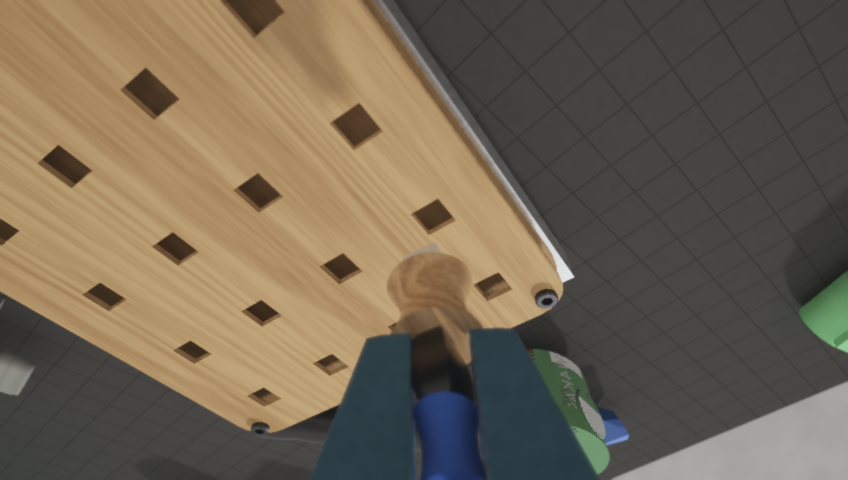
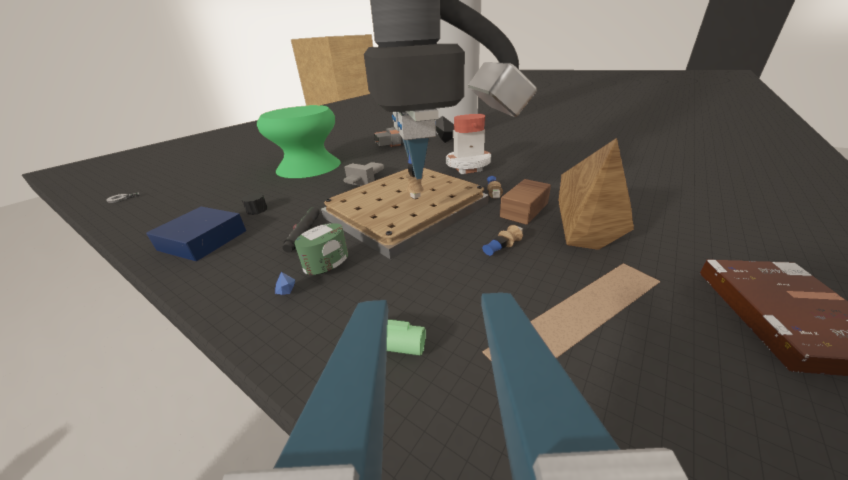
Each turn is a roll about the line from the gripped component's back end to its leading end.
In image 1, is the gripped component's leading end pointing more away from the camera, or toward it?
Away
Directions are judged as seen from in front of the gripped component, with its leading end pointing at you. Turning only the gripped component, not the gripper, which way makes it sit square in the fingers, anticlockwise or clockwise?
Anticlockwise
